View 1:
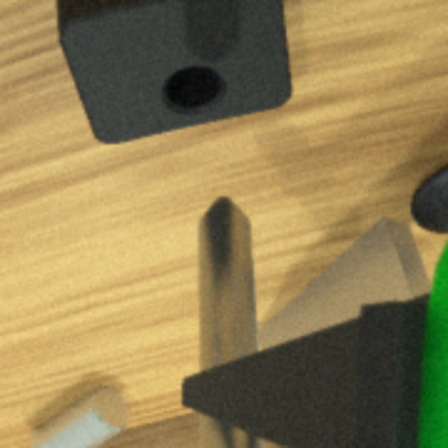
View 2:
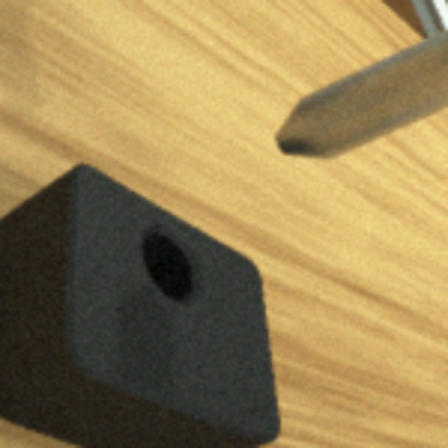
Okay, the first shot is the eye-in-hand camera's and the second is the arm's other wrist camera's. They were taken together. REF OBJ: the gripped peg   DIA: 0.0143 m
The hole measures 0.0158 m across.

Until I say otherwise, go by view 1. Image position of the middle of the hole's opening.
(194, 91)

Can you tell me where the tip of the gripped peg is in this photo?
(223, 202)

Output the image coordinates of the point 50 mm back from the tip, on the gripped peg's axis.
(229, 360)

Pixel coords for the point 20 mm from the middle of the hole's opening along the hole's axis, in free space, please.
(205, 137)

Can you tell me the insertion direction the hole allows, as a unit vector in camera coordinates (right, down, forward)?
[-0.16, -0.88, 0.45]

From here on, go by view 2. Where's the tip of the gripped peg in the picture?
(281, 144)

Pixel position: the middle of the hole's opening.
(172, 264)

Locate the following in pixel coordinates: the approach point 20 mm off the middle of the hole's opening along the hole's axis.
(241, 225)

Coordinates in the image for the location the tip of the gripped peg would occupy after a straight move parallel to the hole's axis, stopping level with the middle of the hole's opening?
(167, 212)

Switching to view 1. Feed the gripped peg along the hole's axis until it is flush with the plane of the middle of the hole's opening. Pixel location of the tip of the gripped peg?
(204, 122)

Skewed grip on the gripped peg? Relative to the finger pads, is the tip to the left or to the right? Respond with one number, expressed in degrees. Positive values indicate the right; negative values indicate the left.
7

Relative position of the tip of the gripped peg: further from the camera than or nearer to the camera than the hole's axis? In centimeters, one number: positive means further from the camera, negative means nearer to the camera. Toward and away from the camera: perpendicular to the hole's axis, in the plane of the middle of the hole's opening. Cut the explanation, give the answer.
1.30

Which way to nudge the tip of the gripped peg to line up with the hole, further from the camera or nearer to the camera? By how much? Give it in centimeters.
Nearer, 1.30 cm
